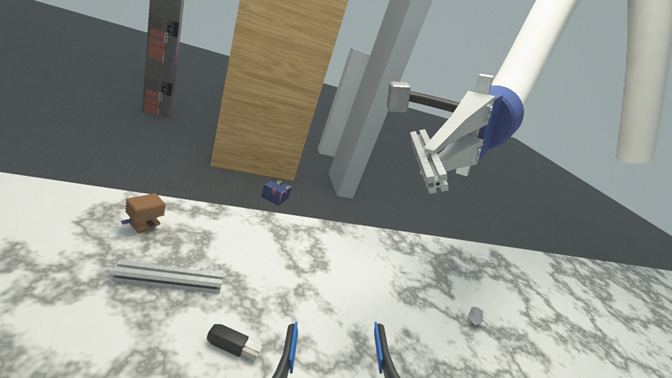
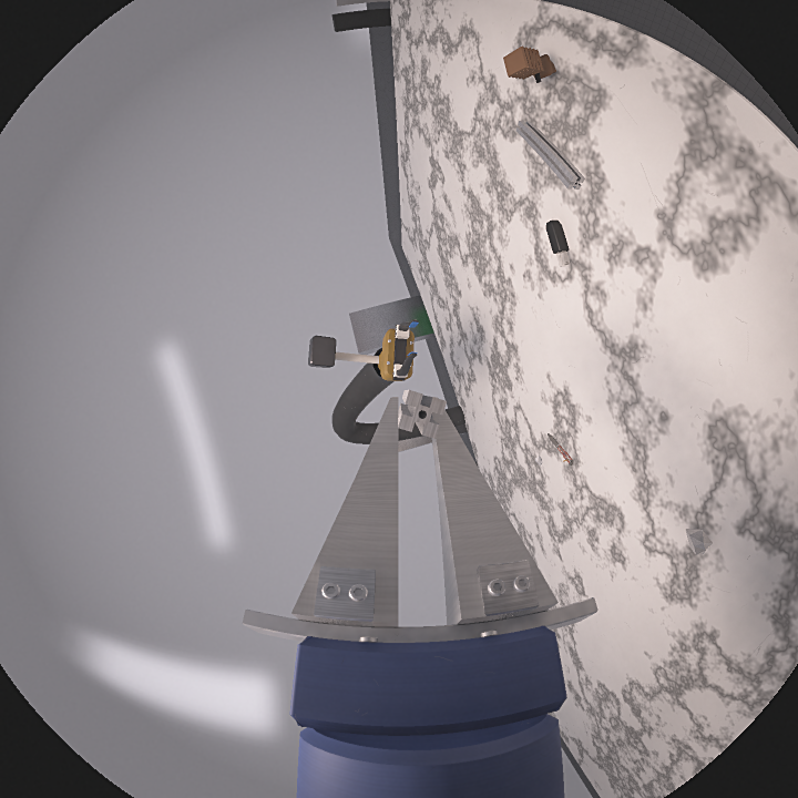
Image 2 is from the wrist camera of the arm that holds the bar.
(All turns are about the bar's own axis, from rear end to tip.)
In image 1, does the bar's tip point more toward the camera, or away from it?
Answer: toward
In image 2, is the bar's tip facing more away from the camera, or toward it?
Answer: away
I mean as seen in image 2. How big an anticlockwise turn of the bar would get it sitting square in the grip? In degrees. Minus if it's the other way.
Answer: 17
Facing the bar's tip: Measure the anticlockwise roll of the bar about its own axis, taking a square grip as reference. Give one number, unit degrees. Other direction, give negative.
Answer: 17
